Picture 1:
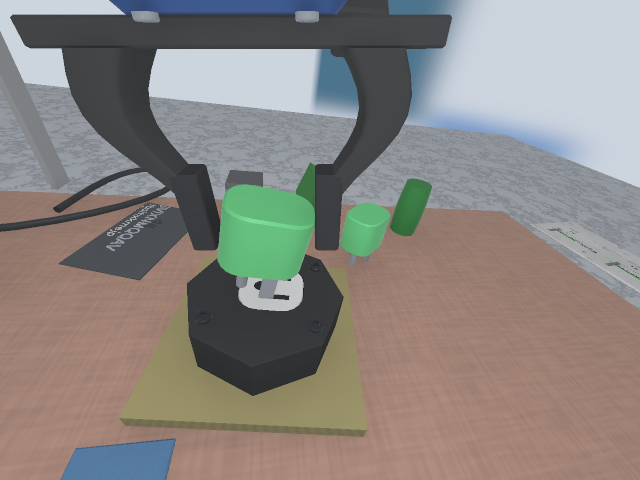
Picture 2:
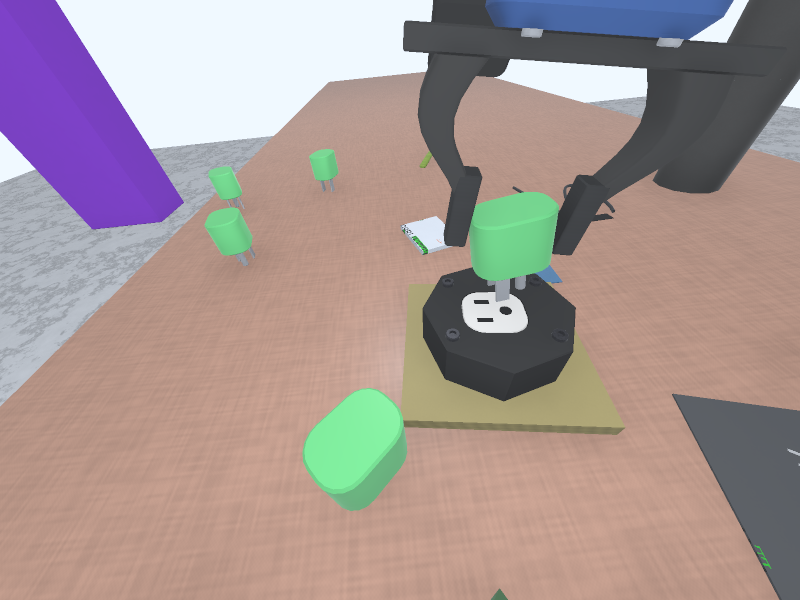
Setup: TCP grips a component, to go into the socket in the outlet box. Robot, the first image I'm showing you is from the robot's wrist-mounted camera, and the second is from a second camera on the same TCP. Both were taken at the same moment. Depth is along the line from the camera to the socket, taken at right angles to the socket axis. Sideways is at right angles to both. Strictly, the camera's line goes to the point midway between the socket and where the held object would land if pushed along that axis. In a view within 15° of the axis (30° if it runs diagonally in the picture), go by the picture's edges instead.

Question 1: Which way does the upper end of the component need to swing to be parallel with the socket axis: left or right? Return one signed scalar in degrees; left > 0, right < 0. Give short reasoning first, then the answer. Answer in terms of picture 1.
Bottom at [254, 285]
30 mm back along its center line: [265, 234]
If it were straight, that would be at [253, 231]
The difference has a component of 12.4 px right
At about 2.63 px/mm, that's 12.4 / 2.63 = 4.7 mm
Its upper end leans asin(4.7 / 30) = 9° that way, so its bottom points left
Answer: 9

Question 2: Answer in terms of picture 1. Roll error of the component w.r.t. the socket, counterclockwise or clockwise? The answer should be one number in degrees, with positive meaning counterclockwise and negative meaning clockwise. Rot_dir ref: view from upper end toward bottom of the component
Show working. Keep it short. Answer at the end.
Across its bottom, its midline runs from [235, 284] to [272, 287]
Matched to the socket, that would run from [236, 282] to [272, 289]
So it's rolled about 8° counterclockwise
Answer: 8

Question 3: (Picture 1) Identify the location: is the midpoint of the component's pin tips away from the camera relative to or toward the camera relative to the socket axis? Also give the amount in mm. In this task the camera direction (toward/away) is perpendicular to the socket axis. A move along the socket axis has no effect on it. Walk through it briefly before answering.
Picture 1: bottom at [254, 285], socket at [272, 286]
Picture 2: bottom at [508, 289], socket at [493, 310]
Let g be the gap along the axis, d the offset away from picture 1's camera, and s the offset to the right in picture 1
s ≈ -8.3 mm
In picture 1 it looks 0.2 mm out along the axis: 0.69 g + 0.73 d + 0.03 s = 0.2
In picture 2 it looks 11.9 mm out along the axis: 0.71 g - 0.62 d - 0.32 s = 11.9
Solving: g = 7.4 mm, d = -6.4 mm
Answer: toward, 6.4 mm

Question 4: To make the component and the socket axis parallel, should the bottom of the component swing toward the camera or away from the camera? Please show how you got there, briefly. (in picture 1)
Bottom at [254, 285]
30 mm back along its center line: [265, 234]
If it were straight, that would be at [253, 231]
The difference has a component of 1.5 px toward the camera
At about 1.49 px/mm, that's 1.5 / 1.49 = 1.0 mm
Its upper end leans asin(1.0 / 30) = 2° that way, so its bottom points away from the camera
Answer: toward

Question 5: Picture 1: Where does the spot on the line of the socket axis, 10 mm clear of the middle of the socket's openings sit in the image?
[272, 271]

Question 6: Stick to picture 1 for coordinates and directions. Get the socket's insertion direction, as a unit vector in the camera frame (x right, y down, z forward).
[-0.13, 0.80, 0.59]

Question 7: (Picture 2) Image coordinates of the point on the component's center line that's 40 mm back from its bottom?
[510, 217]

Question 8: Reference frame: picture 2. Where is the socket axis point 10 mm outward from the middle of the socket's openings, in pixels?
[496, 296]

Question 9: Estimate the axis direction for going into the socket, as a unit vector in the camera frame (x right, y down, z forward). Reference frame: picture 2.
[0.07, 0.72, 0.69]

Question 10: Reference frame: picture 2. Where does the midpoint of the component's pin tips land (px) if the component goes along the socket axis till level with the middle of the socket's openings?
[505, 300]

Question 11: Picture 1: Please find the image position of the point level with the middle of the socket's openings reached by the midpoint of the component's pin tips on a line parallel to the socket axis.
[254, 296]
